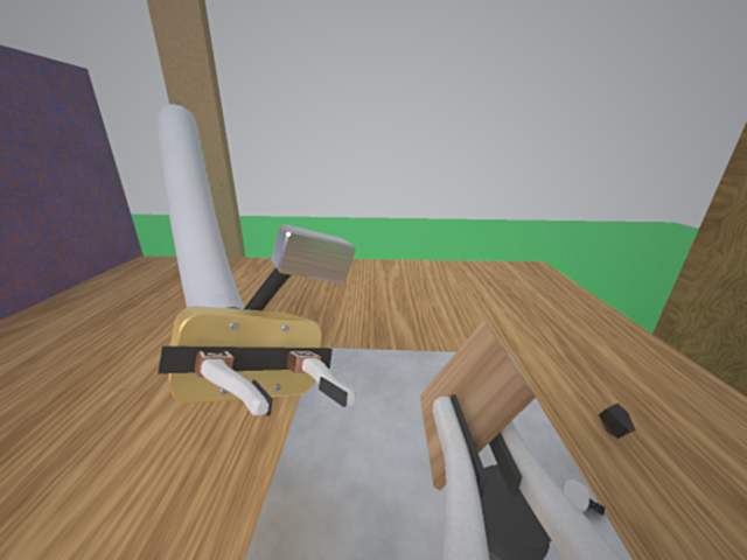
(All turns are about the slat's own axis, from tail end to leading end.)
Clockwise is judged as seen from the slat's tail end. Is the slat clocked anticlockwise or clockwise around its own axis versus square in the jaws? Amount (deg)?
32 deg clockwise

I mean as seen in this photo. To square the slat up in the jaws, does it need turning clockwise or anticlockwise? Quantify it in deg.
32 deg anticlockwise
